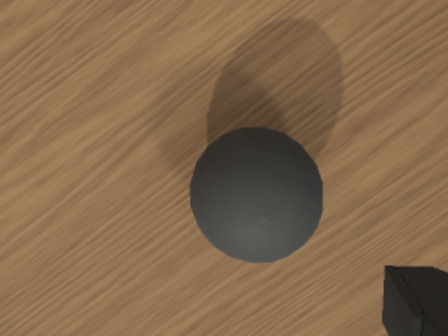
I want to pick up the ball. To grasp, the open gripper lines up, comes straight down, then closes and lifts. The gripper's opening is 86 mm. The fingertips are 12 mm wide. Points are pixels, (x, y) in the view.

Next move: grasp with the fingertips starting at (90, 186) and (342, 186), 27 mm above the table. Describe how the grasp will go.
It's held firmly, and lifts cleanly.
